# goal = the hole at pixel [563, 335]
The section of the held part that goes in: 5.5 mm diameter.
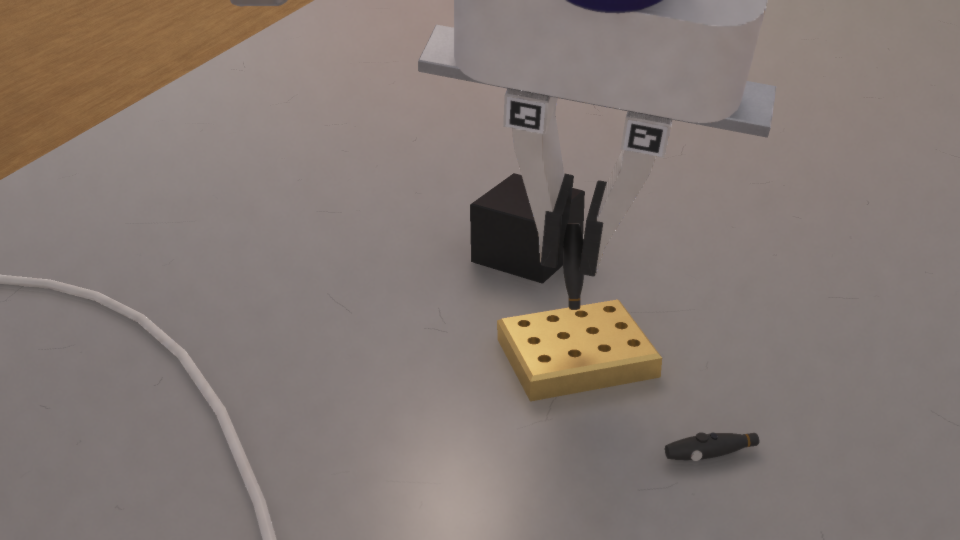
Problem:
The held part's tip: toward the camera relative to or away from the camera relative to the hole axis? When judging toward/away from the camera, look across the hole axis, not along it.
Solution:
toward

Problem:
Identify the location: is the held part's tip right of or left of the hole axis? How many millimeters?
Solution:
4.7 mm right

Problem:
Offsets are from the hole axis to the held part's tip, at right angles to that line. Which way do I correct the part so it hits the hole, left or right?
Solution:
left

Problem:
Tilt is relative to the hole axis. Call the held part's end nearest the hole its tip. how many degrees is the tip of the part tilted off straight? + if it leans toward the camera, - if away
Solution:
+21°

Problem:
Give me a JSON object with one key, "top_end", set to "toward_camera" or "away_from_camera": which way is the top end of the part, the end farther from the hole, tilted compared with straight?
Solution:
{"top_end": "away_from_camera"}

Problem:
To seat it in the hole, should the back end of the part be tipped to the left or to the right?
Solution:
right

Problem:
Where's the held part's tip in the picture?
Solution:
[574, 308]

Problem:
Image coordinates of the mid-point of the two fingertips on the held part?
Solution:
[573, 251]

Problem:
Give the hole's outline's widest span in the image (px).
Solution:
13

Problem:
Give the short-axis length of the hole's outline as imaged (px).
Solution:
7

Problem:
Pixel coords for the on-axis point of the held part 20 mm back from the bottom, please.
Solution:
[573, 265]

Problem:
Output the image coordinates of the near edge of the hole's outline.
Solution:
[563, 339]

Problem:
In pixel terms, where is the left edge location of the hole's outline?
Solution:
[556, 335]

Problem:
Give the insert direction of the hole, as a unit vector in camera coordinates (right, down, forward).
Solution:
[0.01, 0.86, 0.51]

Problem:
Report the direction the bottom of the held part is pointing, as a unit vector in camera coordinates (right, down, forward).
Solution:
[0.03, 0.99, 0.15]

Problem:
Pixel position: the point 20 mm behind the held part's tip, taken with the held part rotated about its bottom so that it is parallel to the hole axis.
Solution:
[575, 271]

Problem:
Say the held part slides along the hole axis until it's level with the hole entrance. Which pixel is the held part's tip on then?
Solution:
[573, 339]
